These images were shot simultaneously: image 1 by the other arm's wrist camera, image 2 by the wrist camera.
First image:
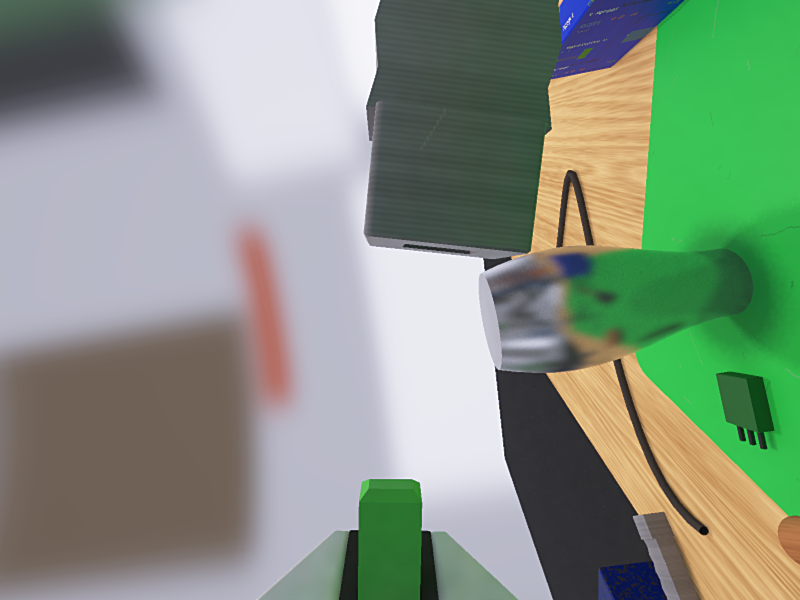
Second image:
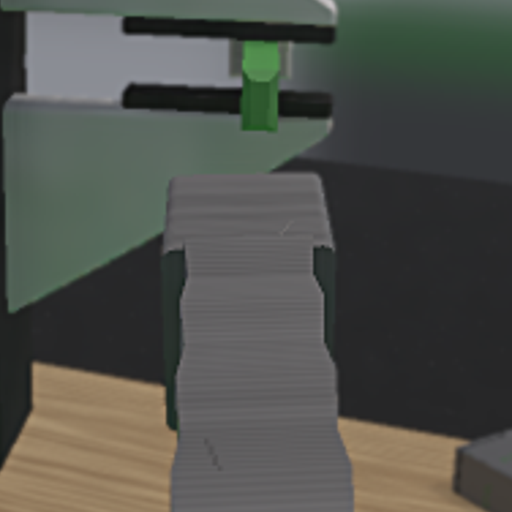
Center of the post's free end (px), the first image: (390, 483)
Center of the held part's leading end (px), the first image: (439, 249)
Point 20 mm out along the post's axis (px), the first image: (393, 327)
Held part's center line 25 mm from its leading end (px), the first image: (463, 27)
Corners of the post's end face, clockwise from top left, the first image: (369, 478), (412, 479), (413, 489), (368, 488)
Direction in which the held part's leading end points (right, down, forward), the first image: [-0.10, 0.99, 0.06]
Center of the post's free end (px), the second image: (259, 103)
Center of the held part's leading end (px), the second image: (245, 256)
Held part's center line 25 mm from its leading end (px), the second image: (254, 444)
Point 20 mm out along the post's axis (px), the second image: (258, 165)
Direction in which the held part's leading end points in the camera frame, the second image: [-0.07, -0.30, 0.95]
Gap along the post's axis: 30 mm
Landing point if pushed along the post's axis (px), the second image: (249, 144)
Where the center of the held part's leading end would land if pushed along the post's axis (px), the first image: (432, 489)
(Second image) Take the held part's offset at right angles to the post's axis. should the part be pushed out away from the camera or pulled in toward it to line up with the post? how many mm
pulled in toward the camera, 5 mm
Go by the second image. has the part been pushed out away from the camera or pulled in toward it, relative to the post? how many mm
pushed out away from the camera, 5 mm
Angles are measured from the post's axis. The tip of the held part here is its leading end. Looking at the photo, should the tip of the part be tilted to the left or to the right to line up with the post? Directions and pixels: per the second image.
To the right.
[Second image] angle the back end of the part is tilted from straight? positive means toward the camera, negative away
-4.8°
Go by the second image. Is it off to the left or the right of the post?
left
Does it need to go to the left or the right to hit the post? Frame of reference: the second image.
right
